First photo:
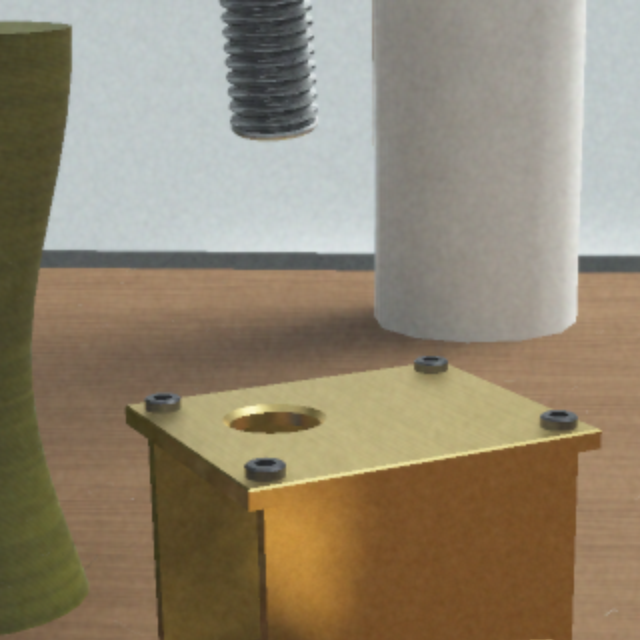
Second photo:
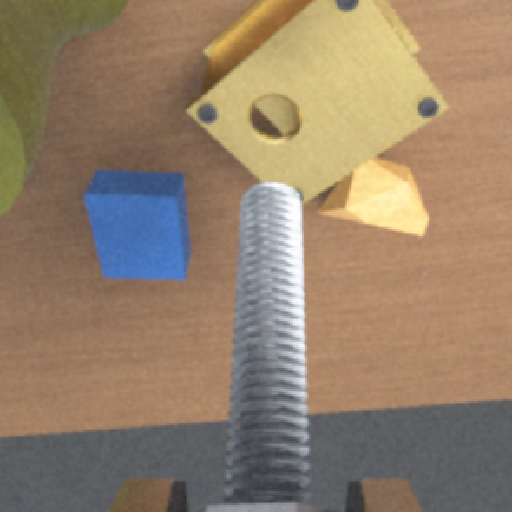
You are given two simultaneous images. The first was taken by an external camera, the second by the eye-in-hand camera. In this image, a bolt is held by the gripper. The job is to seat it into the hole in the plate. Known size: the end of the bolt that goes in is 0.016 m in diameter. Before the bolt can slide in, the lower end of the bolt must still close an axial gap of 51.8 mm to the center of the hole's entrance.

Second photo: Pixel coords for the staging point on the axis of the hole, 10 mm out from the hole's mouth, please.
[273, 135]

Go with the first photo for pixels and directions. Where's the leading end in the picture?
[275, 127]

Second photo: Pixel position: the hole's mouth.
[274, 119]

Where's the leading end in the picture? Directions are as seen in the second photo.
[271, 201]

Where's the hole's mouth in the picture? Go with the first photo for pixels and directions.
[274, 418]

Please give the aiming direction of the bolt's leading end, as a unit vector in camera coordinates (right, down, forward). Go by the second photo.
[-0.01, -0.78, 0.62]

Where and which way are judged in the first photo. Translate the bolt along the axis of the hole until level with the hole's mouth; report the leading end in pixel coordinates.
[282, 411]

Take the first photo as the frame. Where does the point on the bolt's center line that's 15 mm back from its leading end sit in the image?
[268, 42]

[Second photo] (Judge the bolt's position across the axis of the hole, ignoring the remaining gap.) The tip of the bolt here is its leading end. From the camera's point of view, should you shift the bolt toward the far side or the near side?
The far side

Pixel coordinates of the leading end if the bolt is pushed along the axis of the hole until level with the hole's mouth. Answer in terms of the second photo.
[274, 106]

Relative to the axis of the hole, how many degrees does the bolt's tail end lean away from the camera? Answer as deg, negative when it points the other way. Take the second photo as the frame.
12

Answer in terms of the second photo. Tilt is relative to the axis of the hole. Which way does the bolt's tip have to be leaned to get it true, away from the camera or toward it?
Away

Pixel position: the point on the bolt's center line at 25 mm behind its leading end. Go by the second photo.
[270, 283]
